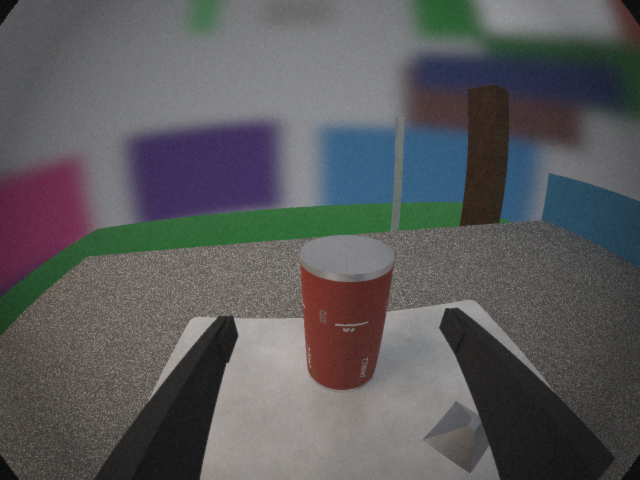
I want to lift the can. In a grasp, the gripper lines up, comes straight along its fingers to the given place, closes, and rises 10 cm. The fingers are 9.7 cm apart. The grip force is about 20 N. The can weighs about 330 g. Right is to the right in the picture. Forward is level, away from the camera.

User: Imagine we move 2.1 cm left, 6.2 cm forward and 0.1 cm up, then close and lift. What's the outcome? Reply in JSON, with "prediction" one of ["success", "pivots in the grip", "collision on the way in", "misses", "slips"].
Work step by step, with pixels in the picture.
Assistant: Open fingertips: (234, 263) and (375, 261)
Their height above the table: 11.8 cm
Way in: a finger hits the can at (382, 268).
Answer: {"prediction": "collision on the way in"}

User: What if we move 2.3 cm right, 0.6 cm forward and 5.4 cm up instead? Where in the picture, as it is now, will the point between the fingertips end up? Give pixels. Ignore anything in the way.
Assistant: (403, 203)

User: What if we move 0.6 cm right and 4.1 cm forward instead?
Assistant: (346, 279)

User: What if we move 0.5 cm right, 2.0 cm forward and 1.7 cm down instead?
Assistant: (348, 324)

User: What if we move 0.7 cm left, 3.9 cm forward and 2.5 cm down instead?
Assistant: (325, 315)
